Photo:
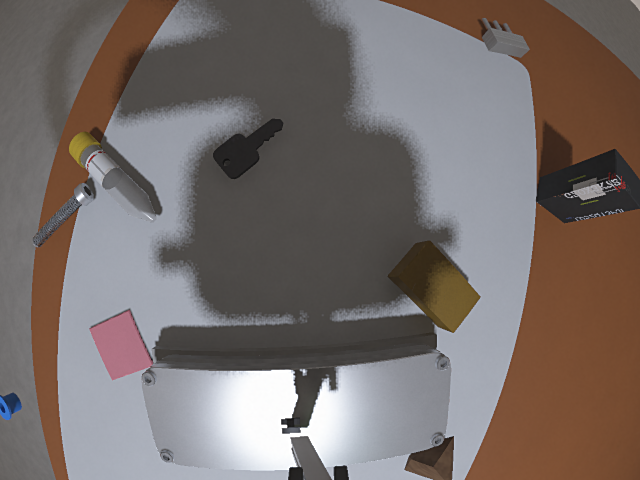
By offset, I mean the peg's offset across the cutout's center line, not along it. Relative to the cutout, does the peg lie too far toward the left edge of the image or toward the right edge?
It lies too far toward the right edge.
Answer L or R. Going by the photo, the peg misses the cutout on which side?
R
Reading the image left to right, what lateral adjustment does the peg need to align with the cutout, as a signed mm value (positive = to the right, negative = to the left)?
-3.3 mm
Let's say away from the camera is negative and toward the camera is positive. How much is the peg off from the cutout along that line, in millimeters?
-3.3 mm
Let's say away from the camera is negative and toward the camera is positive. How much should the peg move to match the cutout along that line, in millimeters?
+3.3 mm
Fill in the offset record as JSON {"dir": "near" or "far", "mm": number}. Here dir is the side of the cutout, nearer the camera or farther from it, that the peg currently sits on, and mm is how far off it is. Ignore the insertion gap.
{"dir": "far", "mm": 3.3}
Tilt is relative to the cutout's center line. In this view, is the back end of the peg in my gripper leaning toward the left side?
No
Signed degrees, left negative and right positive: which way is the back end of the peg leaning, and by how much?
+8°
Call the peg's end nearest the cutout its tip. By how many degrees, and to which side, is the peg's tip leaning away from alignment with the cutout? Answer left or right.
8 degrees, left
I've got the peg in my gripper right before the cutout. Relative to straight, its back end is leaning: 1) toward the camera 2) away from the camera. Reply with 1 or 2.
1
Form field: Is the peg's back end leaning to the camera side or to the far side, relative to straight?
The back end leans 8° to the camera side.
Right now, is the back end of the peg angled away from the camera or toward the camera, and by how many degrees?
Toward the camera, 8 degrees
